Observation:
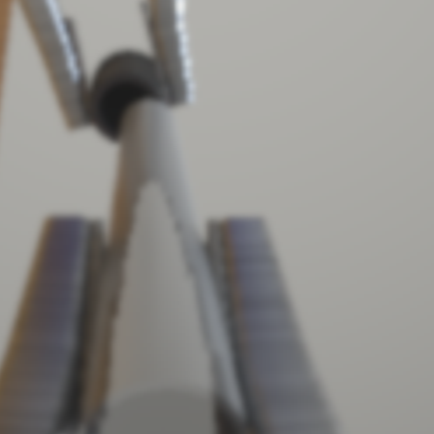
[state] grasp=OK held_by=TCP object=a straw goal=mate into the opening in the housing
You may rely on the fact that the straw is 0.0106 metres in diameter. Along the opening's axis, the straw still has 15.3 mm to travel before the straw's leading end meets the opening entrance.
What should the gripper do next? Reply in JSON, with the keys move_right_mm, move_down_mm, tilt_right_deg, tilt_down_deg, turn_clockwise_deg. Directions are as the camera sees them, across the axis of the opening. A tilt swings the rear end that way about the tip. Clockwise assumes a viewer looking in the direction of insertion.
{"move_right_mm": -4.6, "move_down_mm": -0.9, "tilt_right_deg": 0, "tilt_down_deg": 0, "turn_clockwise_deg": 0}
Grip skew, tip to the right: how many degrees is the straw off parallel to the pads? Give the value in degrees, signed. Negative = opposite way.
0
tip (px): (149, 127)
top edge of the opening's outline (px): (126, 81)
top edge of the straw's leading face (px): (149, 100)
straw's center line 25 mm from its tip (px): (150, 155)
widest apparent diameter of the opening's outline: 58 px
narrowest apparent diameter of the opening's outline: 55 px
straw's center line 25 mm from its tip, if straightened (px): (150, 155)
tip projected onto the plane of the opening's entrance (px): (148, 113)
